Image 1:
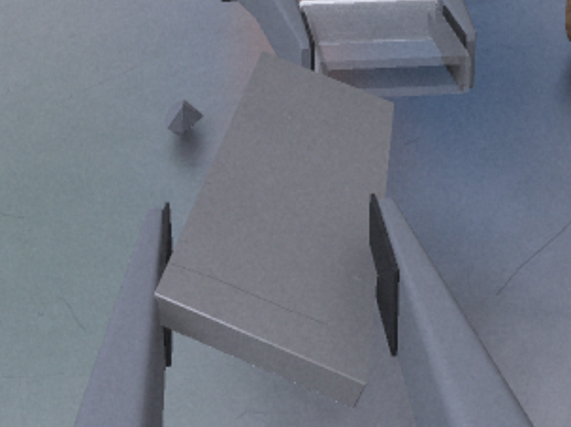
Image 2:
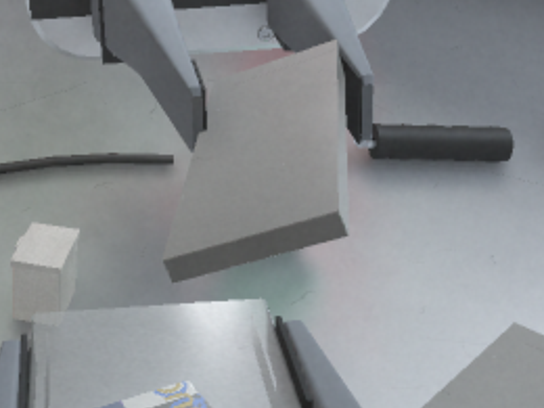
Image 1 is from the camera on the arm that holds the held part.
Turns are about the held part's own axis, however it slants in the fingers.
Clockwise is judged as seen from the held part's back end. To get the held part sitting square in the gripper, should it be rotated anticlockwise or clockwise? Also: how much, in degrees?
anticlockwise, 21°
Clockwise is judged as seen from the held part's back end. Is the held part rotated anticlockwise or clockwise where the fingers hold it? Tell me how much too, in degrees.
clockwise, 21°
